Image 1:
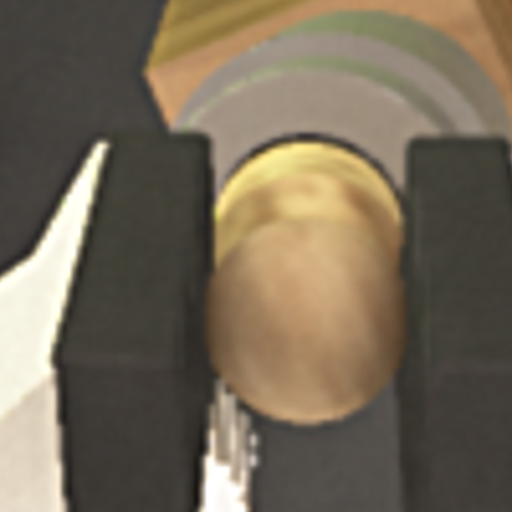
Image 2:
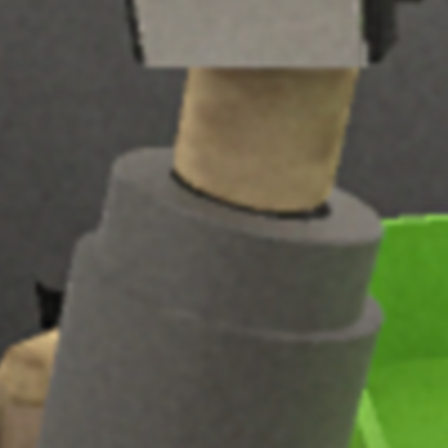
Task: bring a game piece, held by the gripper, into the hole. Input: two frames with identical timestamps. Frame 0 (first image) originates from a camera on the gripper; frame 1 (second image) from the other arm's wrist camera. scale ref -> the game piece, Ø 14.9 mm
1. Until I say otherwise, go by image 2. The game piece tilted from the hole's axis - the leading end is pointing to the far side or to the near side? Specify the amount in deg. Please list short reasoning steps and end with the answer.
If it were straight, the game piece would be seen about 76° from end-on
It's seen about 67° from end-on
Its rear end leans 76 - 67 = 9° to the near side, so its leading end points to the far side
So: Far side, 9°
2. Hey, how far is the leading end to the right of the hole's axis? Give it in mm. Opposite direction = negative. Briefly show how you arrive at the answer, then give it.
Leading end at (252, 178), hole at (251, 191)
Gap along the axis ≈ 1.2 mm
Pushed straight in, it lands at (249, 191)
Its miss has a component of 2.2 px left
Scale that way ≈ 10.74 px/mm
Offset = 2.2 / 10.74 = 0.2 mm
So: -0.2
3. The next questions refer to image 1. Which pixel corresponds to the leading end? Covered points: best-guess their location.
(307, 234)
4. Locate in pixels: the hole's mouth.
(310, 228)
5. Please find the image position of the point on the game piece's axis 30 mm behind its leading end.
(305, 339)
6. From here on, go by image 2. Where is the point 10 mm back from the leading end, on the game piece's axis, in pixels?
(271, 78)
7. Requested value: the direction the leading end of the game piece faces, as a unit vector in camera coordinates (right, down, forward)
[-0.24, 0.82, 0.52]
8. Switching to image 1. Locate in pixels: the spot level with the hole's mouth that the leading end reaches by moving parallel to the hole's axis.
(310, 231)
